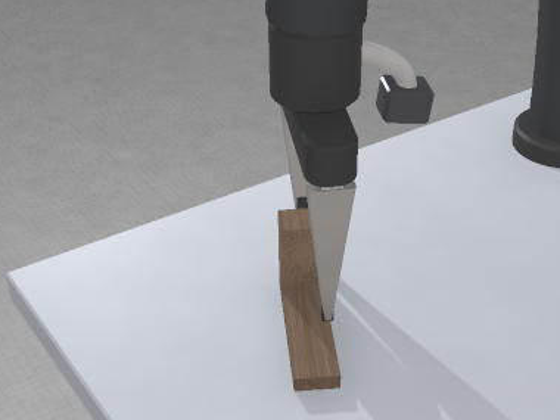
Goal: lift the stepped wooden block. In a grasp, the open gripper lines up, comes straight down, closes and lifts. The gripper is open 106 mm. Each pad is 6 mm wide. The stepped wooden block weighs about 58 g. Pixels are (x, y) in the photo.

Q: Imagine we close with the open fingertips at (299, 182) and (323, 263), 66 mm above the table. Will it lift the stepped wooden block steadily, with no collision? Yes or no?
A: Yes
